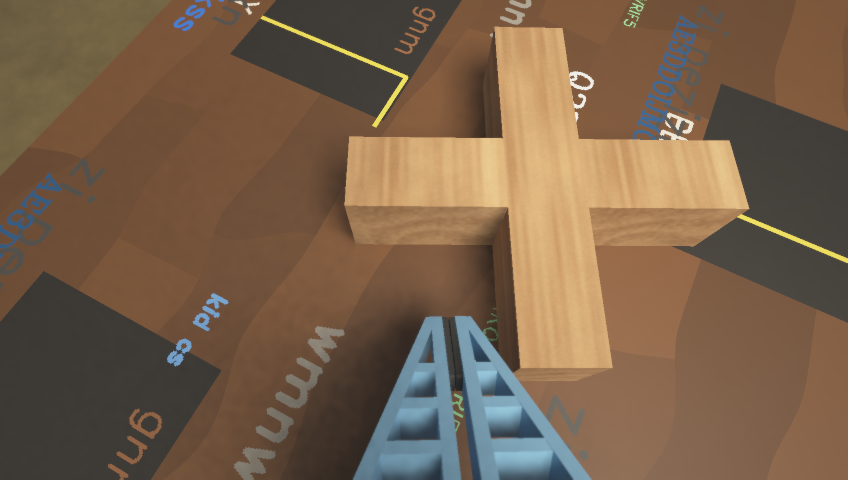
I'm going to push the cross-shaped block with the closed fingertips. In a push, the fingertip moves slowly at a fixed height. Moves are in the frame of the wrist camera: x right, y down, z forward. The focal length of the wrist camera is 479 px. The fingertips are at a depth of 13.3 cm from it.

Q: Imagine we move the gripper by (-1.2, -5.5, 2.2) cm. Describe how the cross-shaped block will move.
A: It slides, and turns clockwise by about 25° (seen from above).

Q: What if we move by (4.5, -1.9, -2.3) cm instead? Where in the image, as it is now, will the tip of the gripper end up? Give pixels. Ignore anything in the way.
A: (646, 260)
